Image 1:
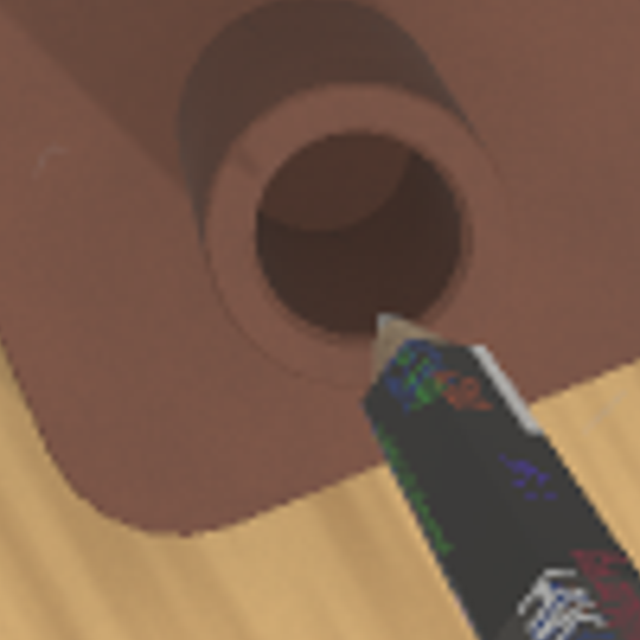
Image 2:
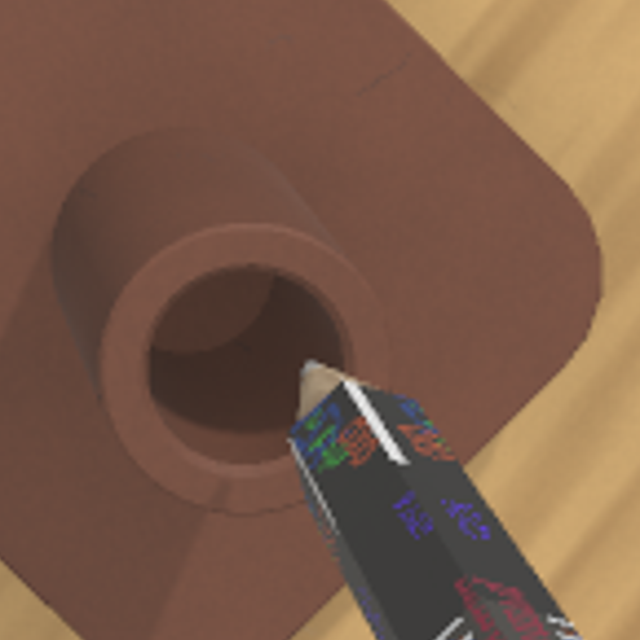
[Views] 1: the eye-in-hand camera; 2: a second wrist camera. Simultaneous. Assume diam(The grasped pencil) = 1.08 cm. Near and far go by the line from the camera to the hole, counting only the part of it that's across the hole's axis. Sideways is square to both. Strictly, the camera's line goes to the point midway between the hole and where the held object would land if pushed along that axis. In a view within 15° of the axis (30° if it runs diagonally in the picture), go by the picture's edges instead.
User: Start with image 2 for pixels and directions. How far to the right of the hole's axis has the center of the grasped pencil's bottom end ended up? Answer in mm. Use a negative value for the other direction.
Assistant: 4.3
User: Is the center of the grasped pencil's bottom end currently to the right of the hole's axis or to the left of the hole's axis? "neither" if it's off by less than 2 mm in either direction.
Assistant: Right
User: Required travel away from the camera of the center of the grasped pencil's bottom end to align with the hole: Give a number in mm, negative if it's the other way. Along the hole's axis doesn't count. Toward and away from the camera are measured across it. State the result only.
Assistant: 0.3
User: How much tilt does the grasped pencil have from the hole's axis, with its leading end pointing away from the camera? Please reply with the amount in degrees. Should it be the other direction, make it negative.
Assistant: 3
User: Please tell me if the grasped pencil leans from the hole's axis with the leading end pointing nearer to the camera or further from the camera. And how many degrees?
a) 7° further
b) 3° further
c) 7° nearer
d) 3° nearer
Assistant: b
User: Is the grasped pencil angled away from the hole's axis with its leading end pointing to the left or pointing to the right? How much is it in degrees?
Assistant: Right, 1°
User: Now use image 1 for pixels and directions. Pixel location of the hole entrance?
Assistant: x=359, y=237
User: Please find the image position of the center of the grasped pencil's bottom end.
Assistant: x=385, y=320
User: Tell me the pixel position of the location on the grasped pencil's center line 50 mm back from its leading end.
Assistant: x=554, y=606
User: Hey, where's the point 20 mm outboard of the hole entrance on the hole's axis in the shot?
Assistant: x=398, y=327
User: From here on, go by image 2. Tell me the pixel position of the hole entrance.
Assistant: x=247, y=370
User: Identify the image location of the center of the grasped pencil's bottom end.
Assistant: x=310, y=368
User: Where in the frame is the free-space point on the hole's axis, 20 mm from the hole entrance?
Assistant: x=304, y=467
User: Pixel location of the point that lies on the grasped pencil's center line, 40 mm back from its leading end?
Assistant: x=432, y=571
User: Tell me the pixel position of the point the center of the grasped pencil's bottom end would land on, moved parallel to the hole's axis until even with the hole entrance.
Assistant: x=291, y=339
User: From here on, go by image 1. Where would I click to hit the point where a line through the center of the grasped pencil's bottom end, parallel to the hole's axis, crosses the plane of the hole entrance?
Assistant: x=373, y=291
